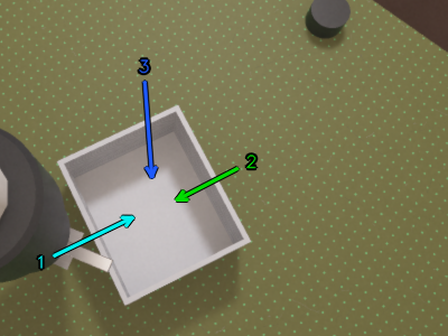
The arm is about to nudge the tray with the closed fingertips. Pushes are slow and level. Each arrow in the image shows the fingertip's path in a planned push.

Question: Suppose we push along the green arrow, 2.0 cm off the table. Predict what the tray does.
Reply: It slides along with almost no turn.
